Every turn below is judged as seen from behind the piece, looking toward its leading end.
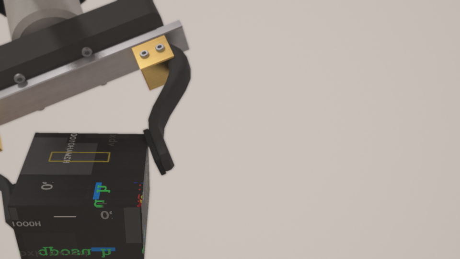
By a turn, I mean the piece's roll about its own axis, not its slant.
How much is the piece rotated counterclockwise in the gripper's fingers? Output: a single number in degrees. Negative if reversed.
19

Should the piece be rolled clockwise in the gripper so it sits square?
Yes
